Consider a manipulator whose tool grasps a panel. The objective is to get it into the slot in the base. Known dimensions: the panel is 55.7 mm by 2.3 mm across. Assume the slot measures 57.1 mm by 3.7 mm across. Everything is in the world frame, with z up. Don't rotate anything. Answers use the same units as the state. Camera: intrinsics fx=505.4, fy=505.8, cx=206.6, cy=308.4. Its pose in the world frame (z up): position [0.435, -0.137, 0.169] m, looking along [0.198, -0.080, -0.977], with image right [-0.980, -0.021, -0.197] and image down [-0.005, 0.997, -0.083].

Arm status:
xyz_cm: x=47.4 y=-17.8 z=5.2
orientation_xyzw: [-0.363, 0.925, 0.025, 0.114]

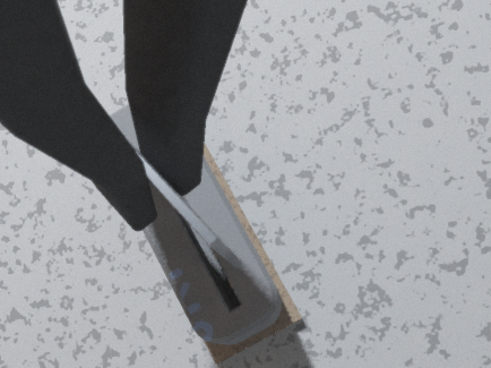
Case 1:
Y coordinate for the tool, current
-17.8
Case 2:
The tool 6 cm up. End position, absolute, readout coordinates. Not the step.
x=47.4 y=-17.8 z=11.2
